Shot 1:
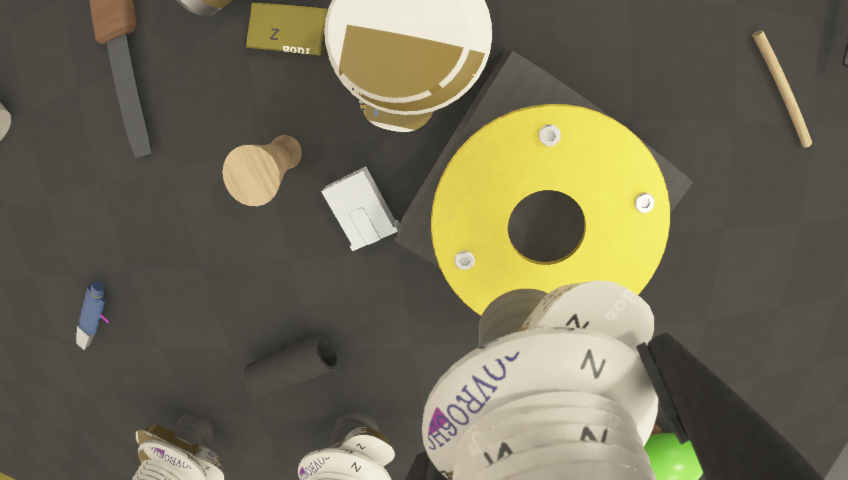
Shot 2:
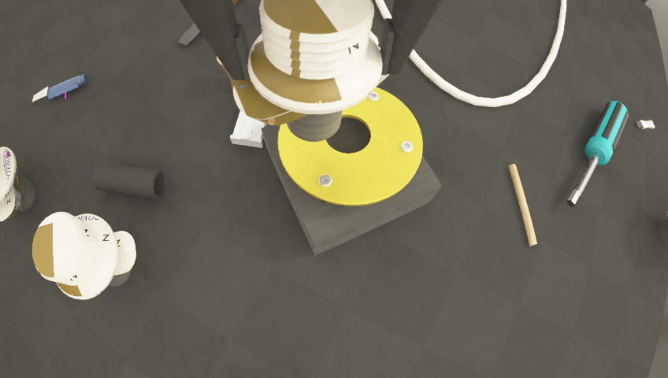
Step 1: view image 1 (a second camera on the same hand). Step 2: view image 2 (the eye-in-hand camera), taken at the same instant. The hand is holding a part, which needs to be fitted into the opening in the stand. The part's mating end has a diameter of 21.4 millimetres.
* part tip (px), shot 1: [522, 326]
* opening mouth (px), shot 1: [547, 228]
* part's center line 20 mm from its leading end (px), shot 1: [533, 379]
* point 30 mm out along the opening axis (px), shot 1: [563, 278]
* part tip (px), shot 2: [313, 119]
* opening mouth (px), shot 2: [347, 133]
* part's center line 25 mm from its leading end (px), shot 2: [314, 77]
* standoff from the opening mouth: 23.5 mm
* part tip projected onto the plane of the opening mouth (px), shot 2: [315, 150]
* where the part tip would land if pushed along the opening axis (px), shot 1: [517, 281]

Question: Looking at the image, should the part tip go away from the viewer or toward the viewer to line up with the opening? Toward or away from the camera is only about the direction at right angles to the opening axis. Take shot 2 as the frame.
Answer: away

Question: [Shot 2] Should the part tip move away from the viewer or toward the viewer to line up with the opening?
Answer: away

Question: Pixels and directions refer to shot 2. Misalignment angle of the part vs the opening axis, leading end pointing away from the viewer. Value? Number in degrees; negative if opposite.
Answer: +1.4

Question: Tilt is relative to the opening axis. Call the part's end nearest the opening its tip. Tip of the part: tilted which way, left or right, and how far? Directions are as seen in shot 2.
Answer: 2.5° to the left

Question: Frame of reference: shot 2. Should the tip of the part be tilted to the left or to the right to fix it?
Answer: The tip should be tilted to the right.
